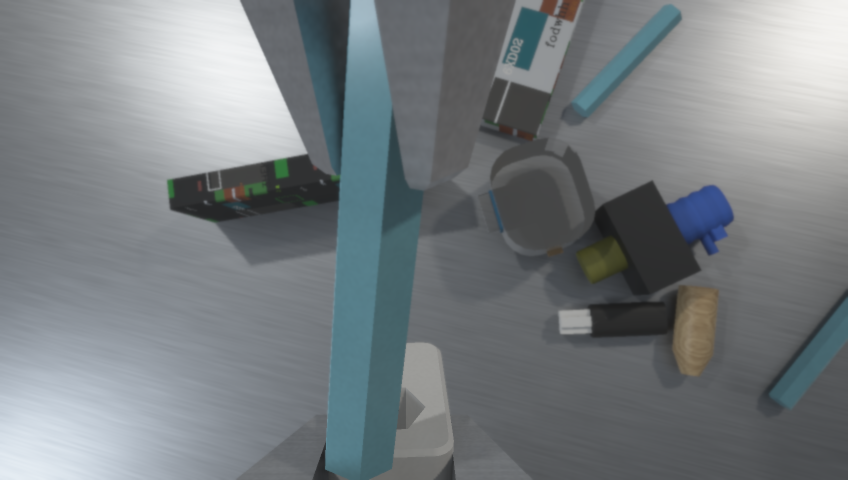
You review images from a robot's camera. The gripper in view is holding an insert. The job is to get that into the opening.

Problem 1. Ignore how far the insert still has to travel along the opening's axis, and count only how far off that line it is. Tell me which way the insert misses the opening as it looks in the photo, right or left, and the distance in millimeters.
Left, 5.3 millimeters
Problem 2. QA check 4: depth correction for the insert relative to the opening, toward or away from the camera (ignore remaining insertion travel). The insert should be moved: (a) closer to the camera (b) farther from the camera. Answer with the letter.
b
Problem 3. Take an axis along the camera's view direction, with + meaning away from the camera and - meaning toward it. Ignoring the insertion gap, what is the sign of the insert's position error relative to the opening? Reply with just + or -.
-
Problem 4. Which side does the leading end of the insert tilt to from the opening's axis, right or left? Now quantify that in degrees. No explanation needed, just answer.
5.3° left
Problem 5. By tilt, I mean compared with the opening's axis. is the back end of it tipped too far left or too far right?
right
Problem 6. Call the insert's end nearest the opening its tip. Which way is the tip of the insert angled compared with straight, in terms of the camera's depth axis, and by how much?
Away from the camera, 2.3°
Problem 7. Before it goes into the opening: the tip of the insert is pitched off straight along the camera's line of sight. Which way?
Away from the lens
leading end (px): x=358, y=454
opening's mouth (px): x=388, y=407
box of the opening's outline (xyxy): [352, 387, 423, 430]
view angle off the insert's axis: 46.1°
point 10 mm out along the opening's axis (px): x=387, y=362
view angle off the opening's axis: 52.1°
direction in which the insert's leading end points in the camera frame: [-0.10, 0.91, 0.41]
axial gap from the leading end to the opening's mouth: 2.9 mm
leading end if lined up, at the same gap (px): x=387, y=394
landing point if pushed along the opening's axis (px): x=358, y=469
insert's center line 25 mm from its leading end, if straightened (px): x=353, y=320
